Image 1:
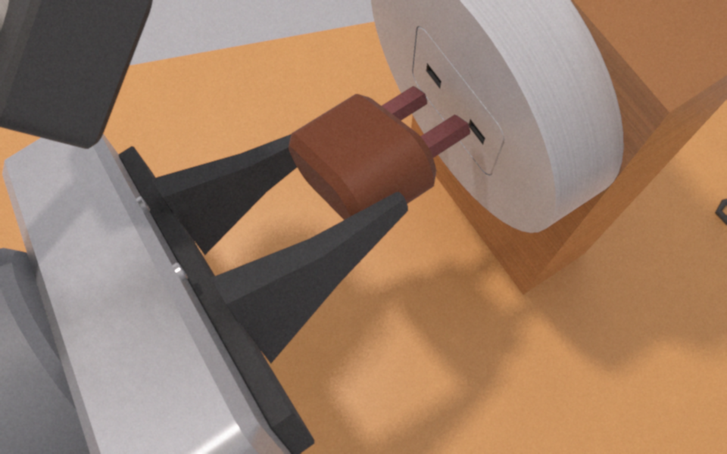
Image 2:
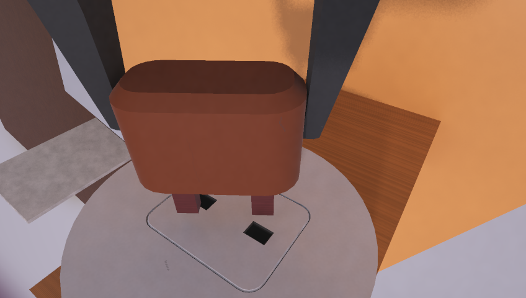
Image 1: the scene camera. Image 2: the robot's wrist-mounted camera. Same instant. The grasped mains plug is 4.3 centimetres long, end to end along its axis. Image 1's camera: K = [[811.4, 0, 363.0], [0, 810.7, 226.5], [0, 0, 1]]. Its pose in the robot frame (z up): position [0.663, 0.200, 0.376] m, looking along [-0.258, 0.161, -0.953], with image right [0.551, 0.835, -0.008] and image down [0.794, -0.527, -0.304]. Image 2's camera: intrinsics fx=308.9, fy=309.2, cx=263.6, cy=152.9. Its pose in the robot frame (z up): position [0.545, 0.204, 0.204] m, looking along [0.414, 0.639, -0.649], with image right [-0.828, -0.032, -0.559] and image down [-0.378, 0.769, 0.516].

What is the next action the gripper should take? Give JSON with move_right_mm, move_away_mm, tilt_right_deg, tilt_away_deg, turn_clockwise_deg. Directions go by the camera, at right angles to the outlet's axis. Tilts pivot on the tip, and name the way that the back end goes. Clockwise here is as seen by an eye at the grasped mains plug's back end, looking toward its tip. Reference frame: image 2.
{"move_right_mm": 0.9, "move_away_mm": 1.5, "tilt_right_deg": 2, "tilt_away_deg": 0, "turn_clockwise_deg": 32}
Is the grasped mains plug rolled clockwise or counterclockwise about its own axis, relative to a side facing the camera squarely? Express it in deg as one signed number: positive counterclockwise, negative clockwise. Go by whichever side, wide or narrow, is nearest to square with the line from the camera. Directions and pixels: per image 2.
-13
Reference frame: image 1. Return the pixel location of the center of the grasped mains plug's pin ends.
[442, 108]
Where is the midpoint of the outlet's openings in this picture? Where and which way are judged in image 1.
[454, 103]
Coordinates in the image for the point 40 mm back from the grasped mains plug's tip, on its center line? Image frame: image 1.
[329, 179]
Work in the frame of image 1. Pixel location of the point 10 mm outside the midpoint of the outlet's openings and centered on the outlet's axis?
[427, 120]
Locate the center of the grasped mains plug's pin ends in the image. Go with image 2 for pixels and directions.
[226, 209]
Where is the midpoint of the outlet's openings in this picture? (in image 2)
[229, 215]
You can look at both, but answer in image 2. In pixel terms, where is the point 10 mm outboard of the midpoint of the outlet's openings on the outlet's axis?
[228, 193]
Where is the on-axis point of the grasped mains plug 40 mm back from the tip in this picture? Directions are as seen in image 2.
[210, 89]
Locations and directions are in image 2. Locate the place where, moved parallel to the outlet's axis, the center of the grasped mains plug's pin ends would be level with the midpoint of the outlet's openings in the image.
[226, 219]
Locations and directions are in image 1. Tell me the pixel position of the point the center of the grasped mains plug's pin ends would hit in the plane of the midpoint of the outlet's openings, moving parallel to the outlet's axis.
[454, 100]
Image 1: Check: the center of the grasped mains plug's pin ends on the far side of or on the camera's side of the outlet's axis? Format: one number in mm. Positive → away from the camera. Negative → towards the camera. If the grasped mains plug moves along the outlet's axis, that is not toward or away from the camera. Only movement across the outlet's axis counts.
-1.5
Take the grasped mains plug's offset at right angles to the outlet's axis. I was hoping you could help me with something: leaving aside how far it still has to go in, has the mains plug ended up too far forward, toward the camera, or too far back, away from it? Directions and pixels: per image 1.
forward
